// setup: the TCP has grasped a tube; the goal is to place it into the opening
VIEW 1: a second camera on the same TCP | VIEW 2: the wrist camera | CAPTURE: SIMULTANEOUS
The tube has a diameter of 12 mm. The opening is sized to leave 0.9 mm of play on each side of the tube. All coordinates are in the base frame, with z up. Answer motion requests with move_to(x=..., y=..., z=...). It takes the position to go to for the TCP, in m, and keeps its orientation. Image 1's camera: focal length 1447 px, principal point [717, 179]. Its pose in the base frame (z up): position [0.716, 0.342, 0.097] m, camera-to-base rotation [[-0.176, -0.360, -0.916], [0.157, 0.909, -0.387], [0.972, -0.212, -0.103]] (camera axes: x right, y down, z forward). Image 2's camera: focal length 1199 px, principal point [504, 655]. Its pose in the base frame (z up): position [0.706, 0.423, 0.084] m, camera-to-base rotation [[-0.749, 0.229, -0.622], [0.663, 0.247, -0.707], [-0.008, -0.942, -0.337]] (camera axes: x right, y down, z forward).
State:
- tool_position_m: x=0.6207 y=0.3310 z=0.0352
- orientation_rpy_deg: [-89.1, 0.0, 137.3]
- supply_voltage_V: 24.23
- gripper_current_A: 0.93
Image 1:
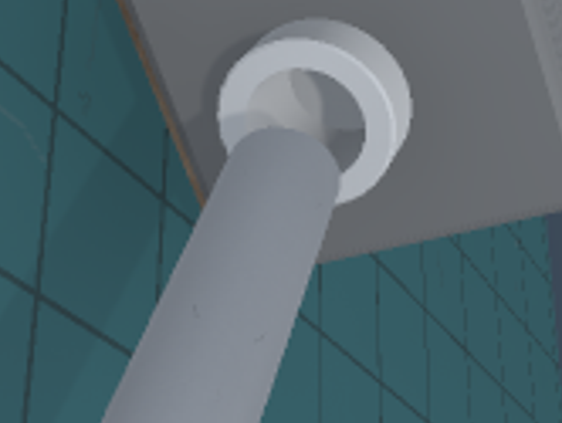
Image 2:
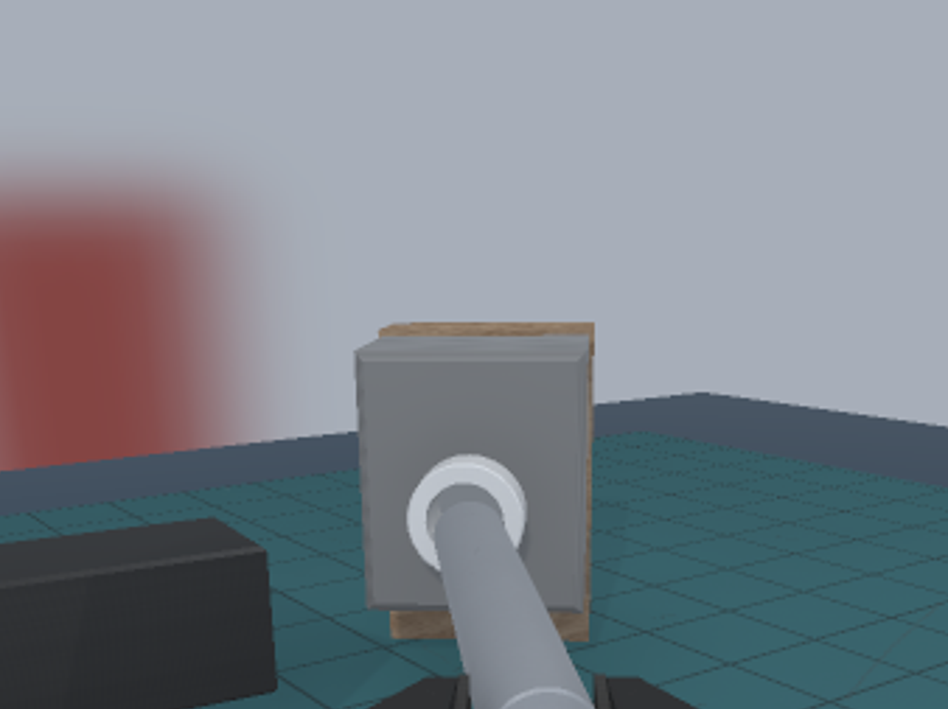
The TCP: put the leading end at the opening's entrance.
move_to(x=0.6146, y=0.3224, z=0.0352)

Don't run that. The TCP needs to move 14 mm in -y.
move_to(x=0.6207, y=0.3170, z=0.0352)
